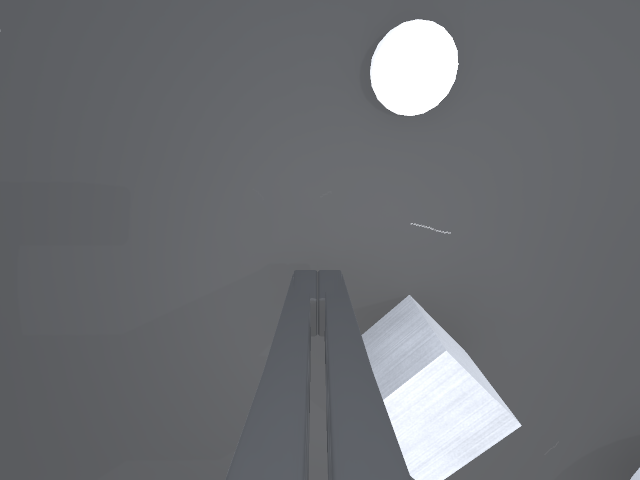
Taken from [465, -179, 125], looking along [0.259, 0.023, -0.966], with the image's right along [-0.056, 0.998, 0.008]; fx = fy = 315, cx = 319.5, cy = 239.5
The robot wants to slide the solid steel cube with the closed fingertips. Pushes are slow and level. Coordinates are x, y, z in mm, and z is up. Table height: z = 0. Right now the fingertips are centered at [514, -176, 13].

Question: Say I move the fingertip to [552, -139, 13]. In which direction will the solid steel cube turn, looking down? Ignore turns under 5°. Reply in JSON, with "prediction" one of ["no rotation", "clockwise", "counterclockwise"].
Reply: {"prediction": "counterclockwise"}
